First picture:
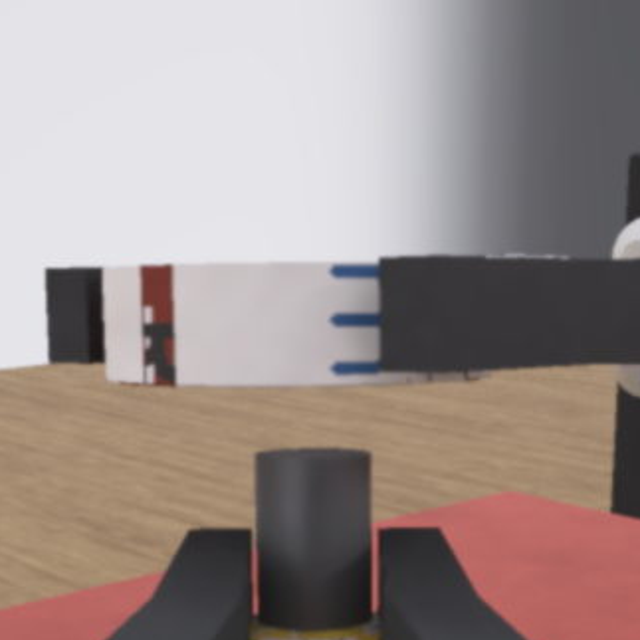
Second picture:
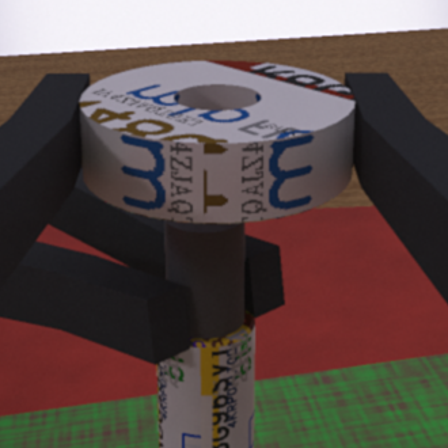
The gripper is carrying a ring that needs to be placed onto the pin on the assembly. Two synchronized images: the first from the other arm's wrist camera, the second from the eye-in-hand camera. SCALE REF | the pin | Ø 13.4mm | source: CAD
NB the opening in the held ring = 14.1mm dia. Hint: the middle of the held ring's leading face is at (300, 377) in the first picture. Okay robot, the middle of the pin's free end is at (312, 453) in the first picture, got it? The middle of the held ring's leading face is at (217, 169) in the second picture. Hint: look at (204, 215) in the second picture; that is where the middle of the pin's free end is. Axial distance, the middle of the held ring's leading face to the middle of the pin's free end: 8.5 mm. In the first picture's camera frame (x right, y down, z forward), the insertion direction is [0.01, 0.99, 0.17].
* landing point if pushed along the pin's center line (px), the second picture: (217, 217)
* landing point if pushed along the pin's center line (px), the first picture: (301, 451)
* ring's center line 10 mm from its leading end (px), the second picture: (217, 111)
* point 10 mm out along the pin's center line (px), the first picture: (311, 365)
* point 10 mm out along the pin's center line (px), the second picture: (204, 159)

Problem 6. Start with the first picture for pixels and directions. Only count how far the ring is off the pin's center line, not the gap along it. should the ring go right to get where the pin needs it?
yes

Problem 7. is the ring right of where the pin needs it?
no

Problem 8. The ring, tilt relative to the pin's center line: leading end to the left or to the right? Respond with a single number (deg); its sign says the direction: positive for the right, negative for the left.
0

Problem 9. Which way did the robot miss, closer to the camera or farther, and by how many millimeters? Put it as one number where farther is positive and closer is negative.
+2 mm

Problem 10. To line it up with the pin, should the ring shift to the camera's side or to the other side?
the camera's side
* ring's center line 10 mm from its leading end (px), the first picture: (299, 289)

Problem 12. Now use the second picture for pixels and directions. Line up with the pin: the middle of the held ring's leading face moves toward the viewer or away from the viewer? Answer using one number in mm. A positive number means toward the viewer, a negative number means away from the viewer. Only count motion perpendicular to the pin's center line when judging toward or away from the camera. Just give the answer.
-1

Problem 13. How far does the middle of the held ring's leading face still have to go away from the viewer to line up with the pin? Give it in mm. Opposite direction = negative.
1

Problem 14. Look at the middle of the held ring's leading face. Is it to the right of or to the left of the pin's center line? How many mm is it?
right, 2 mm
